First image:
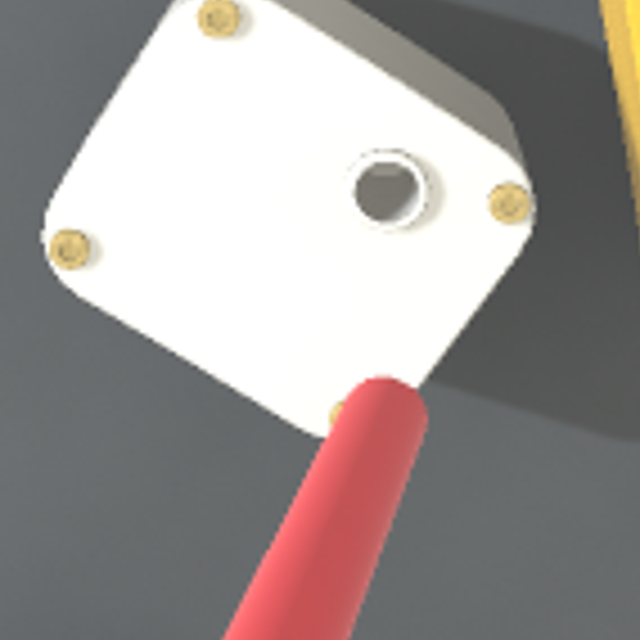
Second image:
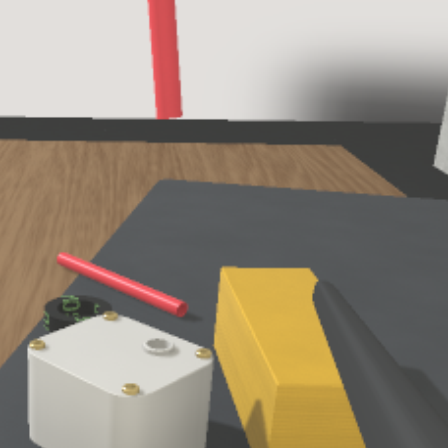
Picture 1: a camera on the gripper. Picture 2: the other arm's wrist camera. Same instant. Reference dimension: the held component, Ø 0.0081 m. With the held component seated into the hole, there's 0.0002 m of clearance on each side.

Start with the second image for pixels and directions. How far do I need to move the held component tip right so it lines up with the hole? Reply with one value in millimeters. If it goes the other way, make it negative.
1.0
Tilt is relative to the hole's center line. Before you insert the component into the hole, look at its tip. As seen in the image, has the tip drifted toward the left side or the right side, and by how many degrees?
The right side, 8 degrees
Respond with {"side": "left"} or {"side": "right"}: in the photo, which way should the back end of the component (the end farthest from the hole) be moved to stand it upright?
{"side": "right"}
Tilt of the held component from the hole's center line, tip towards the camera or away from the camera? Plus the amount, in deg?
towards, 4°
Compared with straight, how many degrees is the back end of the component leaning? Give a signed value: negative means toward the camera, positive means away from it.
+4°
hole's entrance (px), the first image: (387,192)
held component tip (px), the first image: (384,417)
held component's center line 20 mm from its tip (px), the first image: (353,488)
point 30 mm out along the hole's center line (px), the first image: (389,258)
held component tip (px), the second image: (169,117)
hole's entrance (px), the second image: (158,343)
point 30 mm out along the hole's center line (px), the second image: (163,264)
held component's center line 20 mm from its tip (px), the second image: (164,50)
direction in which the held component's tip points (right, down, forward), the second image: [0.12, 0.94, 0.33]
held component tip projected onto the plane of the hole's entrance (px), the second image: (155,344)
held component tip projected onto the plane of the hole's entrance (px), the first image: (379,197)
